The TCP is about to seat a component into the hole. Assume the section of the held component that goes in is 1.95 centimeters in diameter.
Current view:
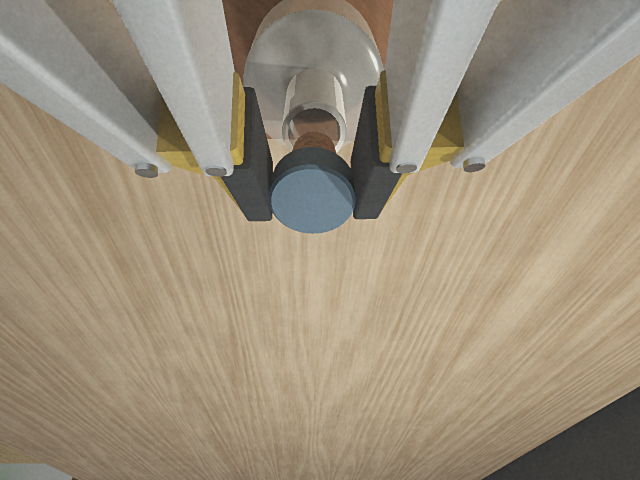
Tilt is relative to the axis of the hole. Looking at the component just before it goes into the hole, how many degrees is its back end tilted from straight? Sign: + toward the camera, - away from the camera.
+2°

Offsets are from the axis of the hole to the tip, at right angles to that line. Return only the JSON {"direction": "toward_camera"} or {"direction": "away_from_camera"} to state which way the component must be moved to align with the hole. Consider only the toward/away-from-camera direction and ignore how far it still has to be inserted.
{"direction": "toward_camera"}

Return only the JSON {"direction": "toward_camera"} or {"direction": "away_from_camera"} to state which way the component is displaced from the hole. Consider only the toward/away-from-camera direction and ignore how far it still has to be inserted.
{"direction": "away_from_camera"}
